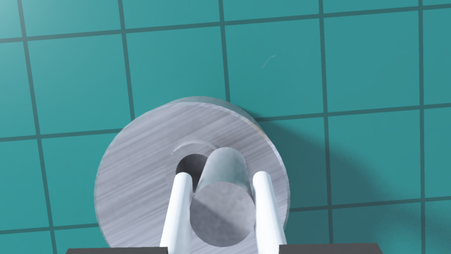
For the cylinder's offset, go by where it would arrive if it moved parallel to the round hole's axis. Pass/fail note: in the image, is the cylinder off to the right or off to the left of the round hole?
Off to the right

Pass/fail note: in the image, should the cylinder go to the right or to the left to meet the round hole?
To the left

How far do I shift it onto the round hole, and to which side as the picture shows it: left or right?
11.1 mm to the left

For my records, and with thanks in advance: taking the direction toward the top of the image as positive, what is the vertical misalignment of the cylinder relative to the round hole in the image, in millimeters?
+4.8 mm

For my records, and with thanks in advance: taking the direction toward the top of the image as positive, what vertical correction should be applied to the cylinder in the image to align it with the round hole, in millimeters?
-4.8 mm

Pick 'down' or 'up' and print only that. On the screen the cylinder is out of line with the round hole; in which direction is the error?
up

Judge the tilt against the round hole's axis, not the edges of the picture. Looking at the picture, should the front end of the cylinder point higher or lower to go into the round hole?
higher
